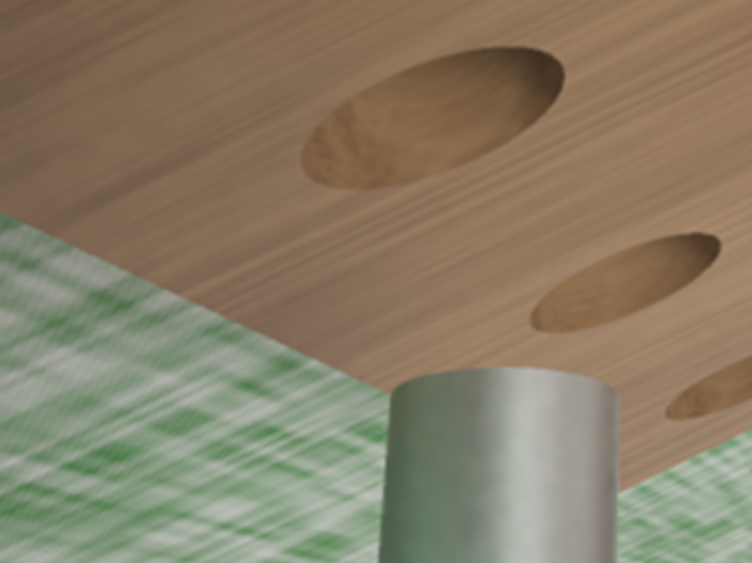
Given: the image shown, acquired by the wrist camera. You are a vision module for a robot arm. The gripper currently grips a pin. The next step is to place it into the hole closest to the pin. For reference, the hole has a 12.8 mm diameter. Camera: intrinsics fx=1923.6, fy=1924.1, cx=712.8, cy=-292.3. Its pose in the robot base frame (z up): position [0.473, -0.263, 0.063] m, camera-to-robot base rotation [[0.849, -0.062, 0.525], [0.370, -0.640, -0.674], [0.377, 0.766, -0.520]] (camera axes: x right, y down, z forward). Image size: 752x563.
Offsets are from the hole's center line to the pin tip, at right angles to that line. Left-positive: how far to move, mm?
-1 mm

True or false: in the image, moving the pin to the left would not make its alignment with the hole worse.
False

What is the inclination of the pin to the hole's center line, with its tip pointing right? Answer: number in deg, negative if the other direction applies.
21

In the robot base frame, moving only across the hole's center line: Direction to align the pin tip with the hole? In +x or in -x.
+x

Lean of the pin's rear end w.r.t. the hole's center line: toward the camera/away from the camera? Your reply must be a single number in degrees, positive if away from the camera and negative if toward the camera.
0

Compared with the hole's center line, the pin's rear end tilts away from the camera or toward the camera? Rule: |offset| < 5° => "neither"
neither

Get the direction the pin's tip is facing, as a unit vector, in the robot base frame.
[0.33, 0.15, -0.93]

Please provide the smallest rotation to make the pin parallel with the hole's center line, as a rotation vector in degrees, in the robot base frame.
[-9, 19, 0]

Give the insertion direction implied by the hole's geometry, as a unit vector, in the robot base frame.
[0.00, 0.00, -1.00]

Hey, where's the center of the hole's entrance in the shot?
(435, 120)

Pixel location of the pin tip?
(505, 398)

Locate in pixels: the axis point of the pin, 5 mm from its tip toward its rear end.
(500, 522)

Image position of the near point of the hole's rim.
(417, 65)

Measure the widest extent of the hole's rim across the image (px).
279 px

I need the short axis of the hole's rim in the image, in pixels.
110 px

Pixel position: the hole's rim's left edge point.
(303, 170)

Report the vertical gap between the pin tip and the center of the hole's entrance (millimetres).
13 mm

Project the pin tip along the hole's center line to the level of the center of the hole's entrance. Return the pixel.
(415, 130)

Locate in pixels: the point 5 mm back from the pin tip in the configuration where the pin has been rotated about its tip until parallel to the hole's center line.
(543, 513)

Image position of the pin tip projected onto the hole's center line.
(527, 387)
